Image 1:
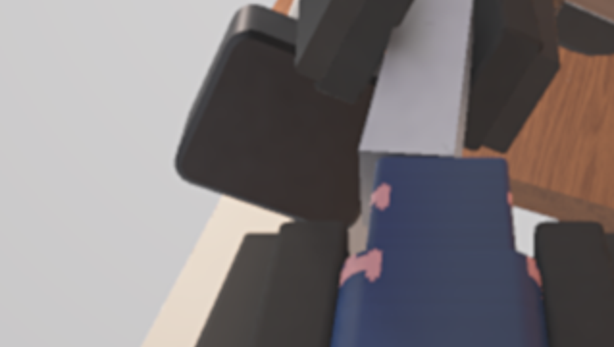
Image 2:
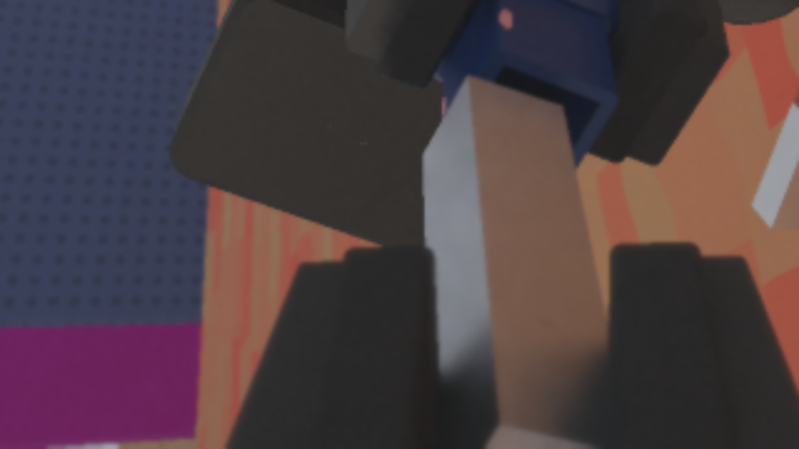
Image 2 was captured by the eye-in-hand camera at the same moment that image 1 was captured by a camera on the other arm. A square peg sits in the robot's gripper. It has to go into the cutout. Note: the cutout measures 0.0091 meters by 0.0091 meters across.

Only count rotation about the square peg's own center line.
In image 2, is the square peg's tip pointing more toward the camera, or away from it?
away

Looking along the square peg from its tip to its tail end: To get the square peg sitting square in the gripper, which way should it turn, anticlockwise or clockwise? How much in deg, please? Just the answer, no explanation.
clockwise, 27°

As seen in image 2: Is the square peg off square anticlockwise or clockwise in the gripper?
clockwise

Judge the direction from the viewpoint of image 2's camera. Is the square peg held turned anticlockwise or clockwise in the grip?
clockwise

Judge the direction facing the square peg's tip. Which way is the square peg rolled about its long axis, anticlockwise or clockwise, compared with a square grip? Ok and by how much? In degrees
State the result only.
anticlockwise, 27°
